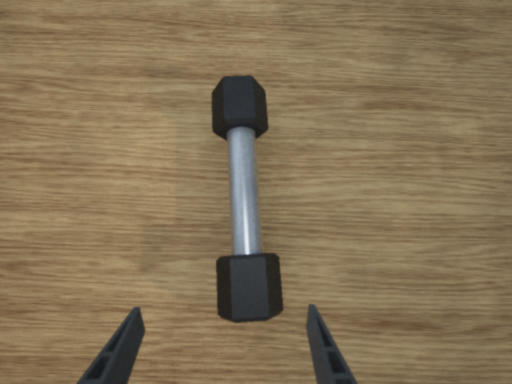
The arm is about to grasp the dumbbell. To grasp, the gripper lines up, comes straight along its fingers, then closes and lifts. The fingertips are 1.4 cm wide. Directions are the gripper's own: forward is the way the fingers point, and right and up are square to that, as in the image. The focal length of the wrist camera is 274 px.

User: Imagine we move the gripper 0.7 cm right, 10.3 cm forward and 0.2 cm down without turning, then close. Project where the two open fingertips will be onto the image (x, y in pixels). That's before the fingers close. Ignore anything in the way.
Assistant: (200, 203) and (289, 203)

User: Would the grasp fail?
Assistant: Yes
